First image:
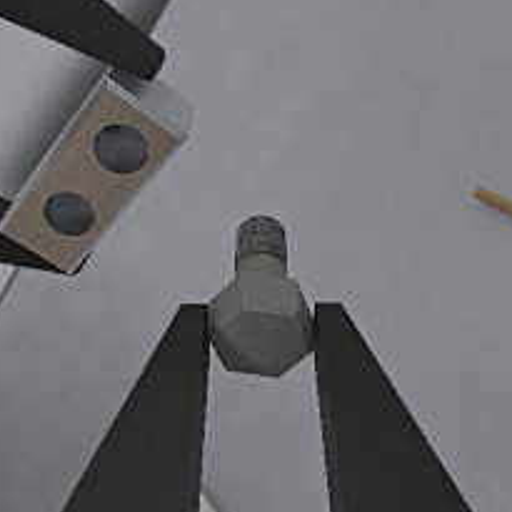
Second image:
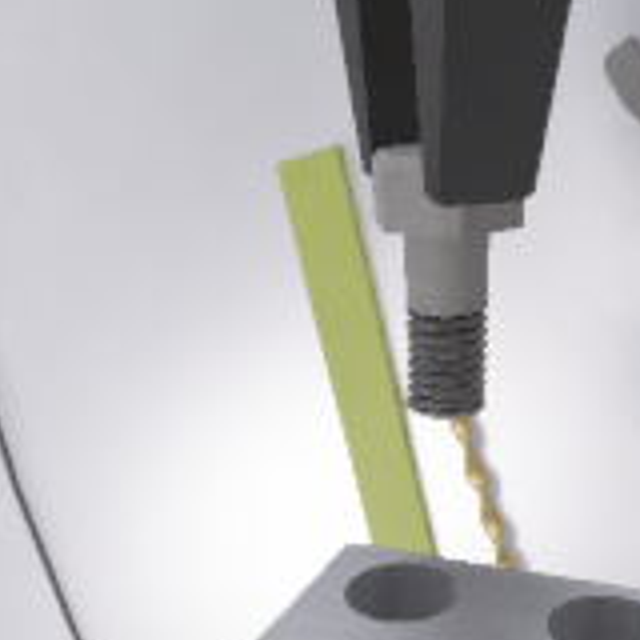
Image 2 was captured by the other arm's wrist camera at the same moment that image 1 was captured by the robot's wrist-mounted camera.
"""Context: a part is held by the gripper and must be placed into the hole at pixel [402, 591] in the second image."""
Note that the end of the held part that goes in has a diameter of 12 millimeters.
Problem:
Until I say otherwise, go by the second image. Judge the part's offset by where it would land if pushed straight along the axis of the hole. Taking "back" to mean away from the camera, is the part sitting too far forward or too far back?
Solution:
too far back

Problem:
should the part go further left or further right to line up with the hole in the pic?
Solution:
further left

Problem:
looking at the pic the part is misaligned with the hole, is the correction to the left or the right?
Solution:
to the left

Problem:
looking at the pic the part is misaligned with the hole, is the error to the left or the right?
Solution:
to the right
